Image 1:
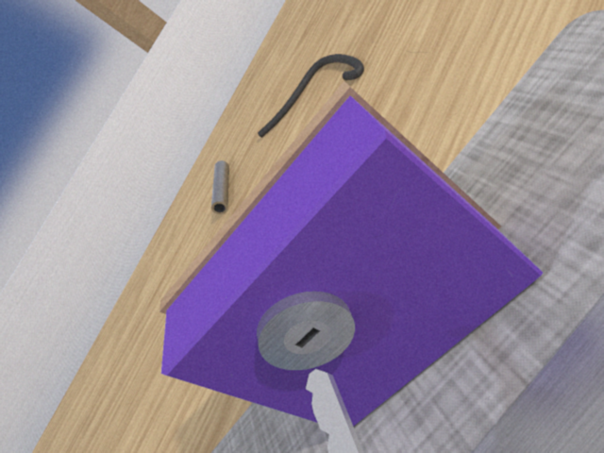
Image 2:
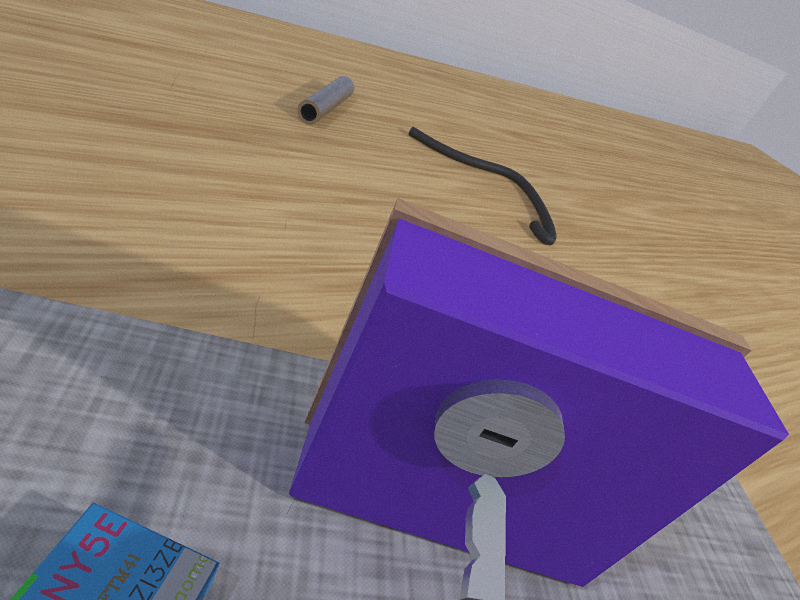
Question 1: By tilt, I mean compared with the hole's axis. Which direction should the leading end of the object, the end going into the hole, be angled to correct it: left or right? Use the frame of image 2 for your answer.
left

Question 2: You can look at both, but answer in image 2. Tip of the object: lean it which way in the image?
Left

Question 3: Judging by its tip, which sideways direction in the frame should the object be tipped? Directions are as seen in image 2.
Left

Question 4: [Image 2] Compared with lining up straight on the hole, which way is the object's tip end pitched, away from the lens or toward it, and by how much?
Toward the lens, 6°

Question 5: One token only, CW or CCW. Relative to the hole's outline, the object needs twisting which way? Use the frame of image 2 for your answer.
CCW

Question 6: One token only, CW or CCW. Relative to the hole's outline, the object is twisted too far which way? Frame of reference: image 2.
CW

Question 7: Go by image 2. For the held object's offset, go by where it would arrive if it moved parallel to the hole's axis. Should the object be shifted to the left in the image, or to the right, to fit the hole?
It should be shifted to the right.

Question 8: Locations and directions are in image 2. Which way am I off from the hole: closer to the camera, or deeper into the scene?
Deeper into the scene.
